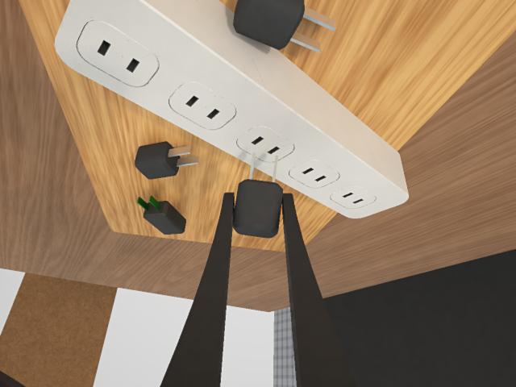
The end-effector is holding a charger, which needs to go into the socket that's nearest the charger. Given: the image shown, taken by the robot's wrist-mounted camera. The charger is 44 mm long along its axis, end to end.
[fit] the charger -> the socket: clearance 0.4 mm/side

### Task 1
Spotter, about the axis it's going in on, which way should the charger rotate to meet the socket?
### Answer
Clockwise

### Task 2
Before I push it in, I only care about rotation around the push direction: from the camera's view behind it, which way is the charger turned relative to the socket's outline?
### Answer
Counterclockwise

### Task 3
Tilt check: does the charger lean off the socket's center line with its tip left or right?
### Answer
Right

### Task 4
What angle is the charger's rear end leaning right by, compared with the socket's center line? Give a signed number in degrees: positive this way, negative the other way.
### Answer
-6

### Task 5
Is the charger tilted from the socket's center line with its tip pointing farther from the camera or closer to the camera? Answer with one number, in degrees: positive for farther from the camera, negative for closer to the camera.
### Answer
-10

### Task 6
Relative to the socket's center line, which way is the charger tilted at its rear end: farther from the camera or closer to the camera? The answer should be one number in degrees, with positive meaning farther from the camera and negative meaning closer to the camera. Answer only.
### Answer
10
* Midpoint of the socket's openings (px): (265, 145)
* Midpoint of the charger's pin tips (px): (265, 156)
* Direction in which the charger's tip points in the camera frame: [0.13, -0.93, 0.34]
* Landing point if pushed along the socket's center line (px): (265, 144)
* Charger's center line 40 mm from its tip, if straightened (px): (263, 220)
